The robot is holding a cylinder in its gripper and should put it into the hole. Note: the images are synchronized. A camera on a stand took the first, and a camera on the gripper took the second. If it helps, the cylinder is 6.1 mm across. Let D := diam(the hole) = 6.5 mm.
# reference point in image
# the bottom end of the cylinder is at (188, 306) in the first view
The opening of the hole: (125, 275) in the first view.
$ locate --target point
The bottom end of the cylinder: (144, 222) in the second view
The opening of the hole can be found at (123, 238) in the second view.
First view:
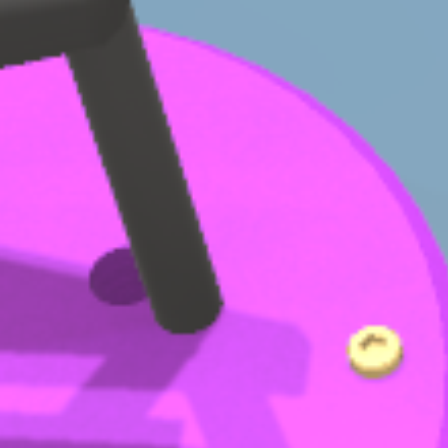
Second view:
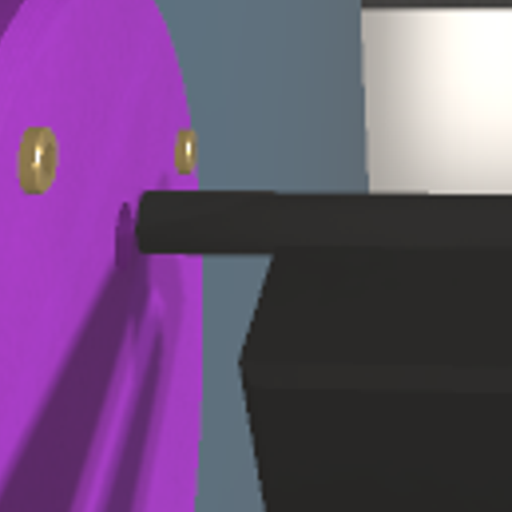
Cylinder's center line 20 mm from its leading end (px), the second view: (351, 224)
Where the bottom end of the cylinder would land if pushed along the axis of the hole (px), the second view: (141, 222)
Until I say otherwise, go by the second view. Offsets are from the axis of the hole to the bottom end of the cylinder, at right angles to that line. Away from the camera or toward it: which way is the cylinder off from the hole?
away
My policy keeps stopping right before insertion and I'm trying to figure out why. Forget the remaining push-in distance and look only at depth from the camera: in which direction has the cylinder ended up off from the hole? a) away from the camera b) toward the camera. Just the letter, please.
a
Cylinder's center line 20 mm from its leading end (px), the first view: (140, 160)
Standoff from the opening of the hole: 0 mm
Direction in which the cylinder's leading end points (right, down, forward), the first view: [0.07, 0.63, 0.77]
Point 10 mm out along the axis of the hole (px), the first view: (105, 206)
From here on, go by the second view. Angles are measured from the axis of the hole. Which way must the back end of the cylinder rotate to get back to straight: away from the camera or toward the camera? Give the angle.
Away from the camera, 2°
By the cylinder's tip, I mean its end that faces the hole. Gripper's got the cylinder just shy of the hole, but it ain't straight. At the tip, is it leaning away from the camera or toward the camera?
Away
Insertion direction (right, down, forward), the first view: [0.03, 0.62, 0.78]
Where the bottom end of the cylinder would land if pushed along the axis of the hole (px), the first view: (188, 308)
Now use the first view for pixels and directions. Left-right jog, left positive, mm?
4 mm
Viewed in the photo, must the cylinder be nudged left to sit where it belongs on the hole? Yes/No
Yes
